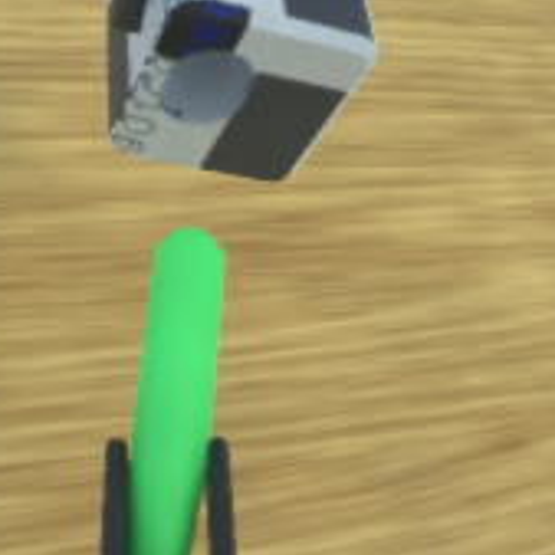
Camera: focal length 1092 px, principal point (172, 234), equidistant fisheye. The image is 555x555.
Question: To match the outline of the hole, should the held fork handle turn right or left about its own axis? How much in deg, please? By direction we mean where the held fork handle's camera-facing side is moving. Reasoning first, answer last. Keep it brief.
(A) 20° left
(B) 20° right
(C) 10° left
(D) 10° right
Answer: Across its leading end, its midline runs from (171, 243) to (212, 246)
Matched to the hole, that would run from (172, 238) to (211, 250)
So it's rolled about 20° left
=> B

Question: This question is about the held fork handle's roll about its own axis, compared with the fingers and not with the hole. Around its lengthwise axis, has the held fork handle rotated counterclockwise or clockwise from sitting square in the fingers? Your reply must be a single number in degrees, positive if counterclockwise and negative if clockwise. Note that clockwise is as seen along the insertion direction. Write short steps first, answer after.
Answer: Across its leading end, its midline runs from (171, 243) to (212, 246)
Square in the fingers, that would run from (171, 243) to (212, 246)
So it's rolled about 0°
=> 0

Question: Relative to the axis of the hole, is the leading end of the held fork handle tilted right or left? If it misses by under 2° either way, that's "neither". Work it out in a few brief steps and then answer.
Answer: Leading end at (191, 244)
50 mm back along its center line: (162, 523)
If it were straight, that would be at (212, 530)
The difference has a component of 48.1 px left
At about 6.91 px/mm, that's 48.1 / 6.91 = 7.0 mm
Its rear end leans asin(7.0 / 50) = 8° that way, so its leading end points right
=> right

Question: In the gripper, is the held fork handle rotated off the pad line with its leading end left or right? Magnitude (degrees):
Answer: right, 6°

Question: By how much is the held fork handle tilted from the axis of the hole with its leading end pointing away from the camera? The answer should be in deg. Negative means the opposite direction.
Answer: +4

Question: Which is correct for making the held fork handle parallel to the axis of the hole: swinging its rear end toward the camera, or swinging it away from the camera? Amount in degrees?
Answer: away, 4°

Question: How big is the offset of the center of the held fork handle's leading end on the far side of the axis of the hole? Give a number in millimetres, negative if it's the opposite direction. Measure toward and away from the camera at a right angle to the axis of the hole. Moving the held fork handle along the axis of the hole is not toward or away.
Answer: +13.2

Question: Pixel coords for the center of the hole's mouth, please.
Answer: (206, 88)

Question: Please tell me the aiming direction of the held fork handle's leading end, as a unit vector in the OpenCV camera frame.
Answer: [0.09, -0.80, 0.60]

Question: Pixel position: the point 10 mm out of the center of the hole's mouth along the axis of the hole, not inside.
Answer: (210, 134)

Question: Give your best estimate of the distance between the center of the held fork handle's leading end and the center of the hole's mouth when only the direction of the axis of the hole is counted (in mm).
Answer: 22.8 mm

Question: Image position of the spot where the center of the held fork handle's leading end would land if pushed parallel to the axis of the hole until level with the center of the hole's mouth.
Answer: (184, 139)

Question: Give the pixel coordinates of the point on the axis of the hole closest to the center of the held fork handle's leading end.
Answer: (216, 196)

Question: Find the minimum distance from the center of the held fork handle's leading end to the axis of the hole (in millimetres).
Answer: 13.9 mm
